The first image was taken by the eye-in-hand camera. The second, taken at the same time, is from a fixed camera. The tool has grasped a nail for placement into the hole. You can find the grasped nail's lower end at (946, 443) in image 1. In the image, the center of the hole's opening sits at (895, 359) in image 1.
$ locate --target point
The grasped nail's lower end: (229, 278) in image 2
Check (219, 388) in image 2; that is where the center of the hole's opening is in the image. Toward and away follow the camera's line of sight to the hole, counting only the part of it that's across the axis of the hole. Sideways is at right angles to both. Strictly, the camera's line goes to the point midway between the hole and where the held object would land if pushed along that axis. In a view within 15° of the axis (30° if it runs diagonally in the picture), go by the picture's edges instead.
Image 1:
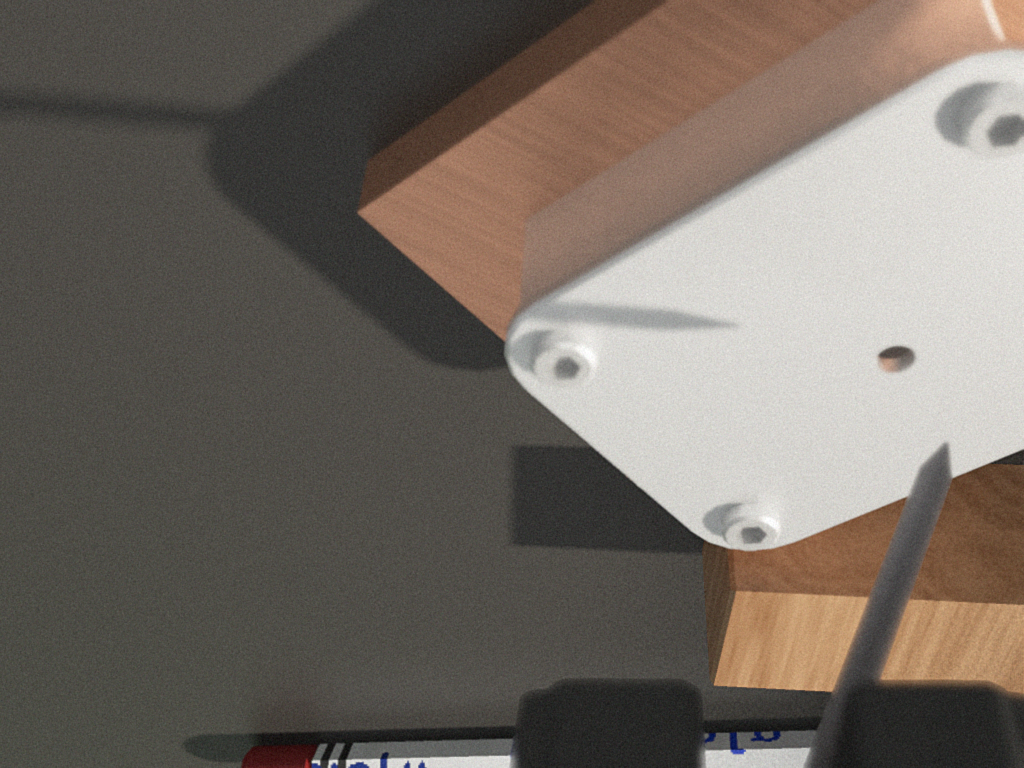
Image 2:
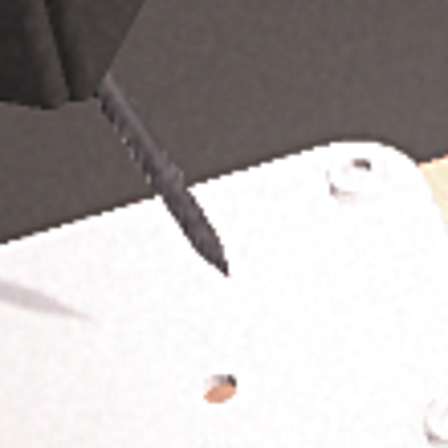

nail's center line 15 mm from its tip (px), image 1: (892, 589)
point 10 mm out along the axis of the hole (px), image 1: (915, 455)
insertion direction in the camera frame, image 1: [0.05, -0.73, 0.68]
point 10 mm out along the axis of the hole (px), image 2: (200, 308)
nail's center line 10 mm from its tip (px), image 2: (167, 182)
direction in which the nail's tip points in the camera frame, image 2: [0.43, 0.78, 0.46]
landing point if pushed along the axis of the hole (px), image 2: (249, 366)
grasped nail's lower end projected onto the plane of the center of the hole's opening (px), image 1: (921, 336)
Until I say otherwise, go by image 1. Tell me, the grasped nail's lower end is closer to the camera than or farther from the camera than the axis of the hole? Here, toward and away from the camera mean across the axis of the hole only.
closer
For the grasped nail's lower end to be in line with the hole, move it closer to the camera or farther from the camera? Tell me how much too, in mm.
2 mm farther
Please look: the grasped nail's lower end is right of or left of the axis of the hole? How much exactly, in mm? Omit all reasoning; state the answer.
2 mm right
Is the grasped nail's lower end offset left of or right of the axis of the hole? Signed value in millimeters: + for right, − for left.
2
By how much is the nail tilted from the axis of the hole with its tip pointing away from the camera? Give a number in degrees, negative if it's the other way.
13
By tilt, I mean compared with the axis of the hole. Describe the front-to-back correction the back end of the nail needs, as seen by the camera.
Leaning away from the camera
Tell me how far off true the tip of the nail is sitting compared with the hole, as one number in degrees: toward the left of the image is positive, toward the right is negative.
-21°
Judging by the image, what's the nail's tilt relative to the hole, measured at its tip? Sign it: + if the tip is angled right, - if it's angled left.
21°
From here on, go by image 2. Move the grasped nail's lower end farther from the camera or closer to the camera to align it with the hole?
closer
